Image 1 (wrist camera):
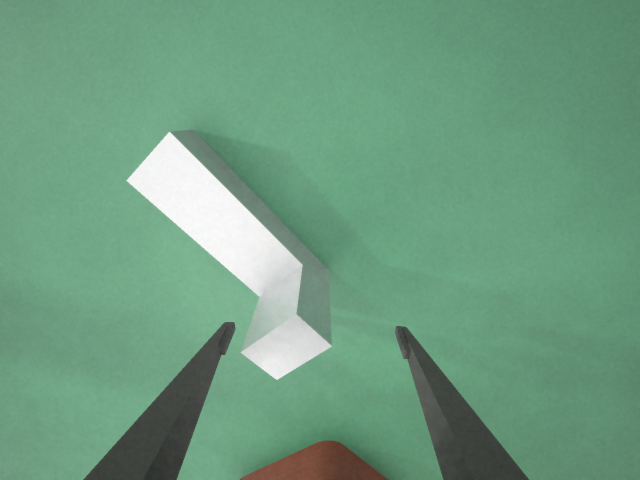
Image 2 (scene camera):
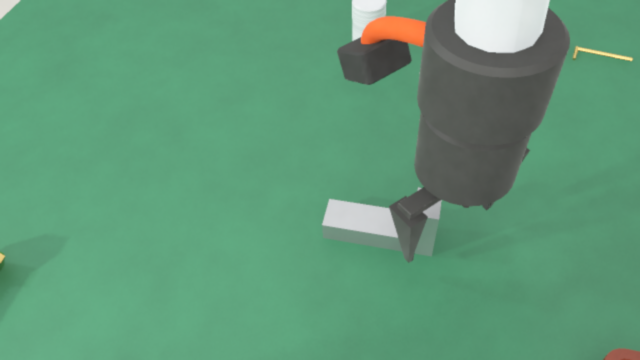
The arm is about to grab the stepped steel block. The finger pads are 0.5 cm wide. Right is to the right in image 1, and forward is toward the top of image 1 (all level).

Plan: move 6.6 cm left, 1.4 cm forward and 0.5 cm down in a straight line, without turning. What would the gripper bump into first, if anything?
The stepped steel block
